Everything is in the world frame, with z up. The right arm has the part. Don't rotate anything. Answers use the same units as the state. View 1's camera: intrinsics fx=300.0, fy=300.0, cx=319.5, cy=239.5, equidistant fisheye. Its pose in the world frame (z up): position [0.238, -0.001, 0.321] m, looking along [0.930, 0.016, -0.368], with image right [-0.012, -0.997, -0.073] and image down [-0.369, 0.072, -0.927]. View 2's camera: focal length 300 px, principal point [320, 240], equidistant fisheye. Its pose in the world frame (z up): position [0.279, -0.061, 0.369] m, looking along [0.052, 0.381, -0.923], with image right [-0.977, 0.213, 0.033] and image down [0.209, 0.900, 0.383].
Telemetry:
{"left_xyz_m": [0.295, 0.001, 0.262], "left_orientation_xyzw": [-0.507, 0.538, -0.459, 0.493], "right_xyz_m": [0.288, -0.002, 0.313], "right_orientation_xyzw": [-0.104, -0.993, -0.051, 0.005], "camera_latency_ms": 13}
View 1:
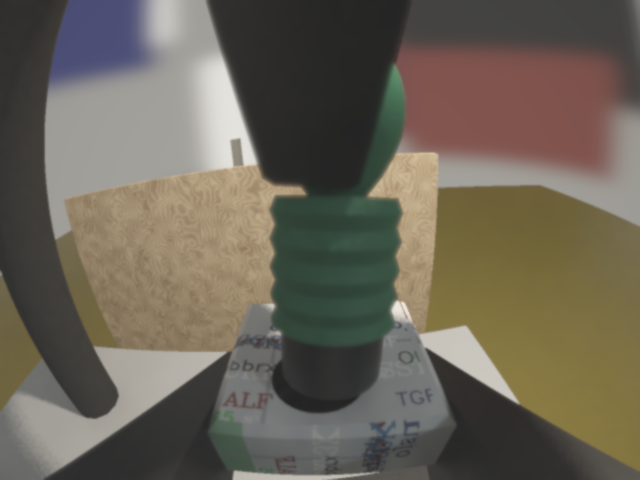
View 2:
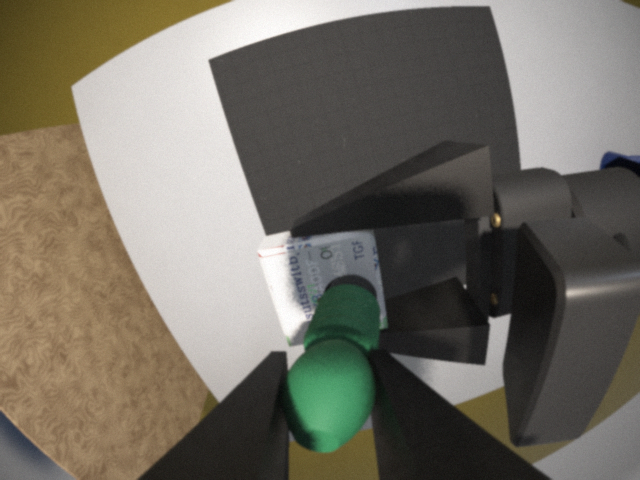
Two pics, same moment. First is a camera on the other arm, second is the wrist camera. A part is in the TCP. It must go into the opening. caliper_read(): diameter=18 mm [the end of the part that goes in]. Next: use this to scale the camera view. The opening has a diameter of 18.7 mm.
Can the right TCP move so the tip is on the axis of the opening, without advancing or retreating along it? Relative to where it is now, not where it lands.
[0.002, 0.002, 0.000]
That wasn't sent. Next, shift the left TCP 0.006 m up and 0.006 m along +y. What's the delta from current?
[0.000, 0.006, 0.006]
